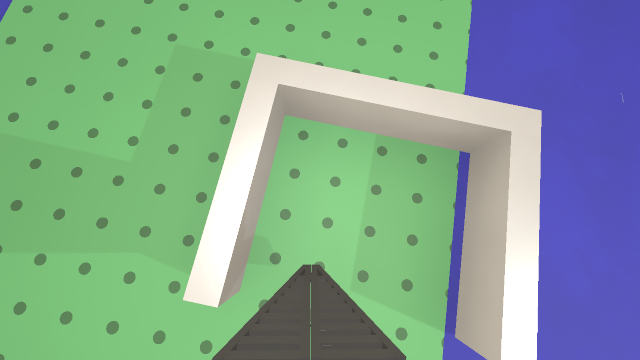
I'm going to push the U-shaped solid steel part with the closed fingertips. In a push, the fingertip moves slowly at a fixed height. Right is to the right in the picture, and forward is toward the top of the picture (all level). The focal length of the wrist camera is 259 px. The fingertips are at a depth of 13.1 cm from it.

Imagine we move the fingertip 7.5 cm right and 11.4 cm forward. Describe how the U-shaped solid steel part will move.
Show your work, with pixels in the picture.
The push goes from (311, 275) to (435, 77).
In the picture, it goes mostly up.
The center of mass is at (377, 169).
The push's line passes through the center of mass.
Pushing up, through the center of mass, slides it with almost no turn.
Answer: It slides along with almost no turn.
